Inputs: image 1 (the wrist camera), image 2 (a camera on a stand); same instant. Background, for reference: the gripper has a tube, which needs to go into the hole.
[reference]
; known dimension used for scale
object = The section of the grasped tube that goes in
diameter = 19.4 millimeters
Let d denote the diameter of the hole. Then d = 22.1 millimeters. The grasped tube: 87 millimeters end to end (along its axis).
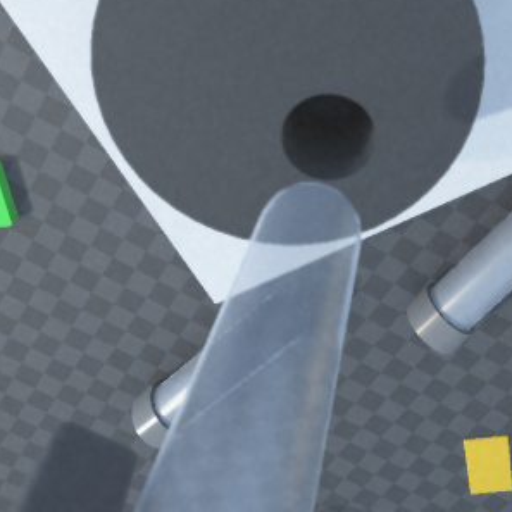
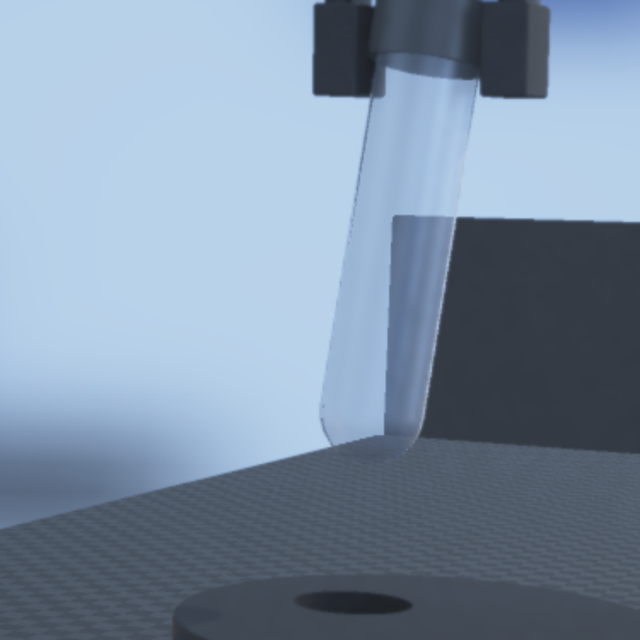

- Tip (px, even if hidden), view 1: (317, 207)
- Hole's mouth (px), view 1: (328, 138)
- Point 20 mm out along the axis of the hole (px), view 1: (327, 178)
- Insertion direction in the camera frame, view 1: [0.04, -0.36, 0.93]
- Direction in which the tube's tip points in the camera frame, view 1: [0.17, -0.40, 0.90]
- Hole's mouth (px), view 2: (352, 602)
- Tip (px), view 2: (363, 462)
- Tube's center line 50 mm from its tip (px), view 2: (406, 196)
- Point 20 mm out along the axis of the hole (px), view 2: (357, 494)
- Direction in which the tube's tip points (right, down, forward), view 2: [-0.16, 0.99, -0.03]
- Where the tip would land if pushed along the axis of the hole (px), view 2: (358, 598)
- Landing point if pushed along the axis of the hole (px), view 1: (320, 151)
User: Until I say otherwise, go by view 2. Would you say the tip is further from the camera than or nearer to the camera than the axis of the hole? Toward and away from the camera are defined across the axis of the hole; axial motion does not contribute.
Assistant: Further
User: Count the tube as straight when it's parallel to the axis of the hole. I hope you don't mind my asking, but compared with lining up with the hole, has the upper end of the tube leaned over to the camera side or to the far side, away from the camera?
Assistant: Far side
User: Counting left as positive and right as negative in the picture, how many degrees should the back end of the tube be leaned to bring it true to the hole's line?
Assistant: 7°
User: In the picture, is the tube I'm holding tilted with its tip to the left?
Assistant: Yes
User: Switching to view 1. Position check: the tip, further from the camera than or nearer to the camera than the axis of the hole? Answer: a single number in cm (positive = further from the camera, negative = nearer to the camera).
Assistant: 0.36
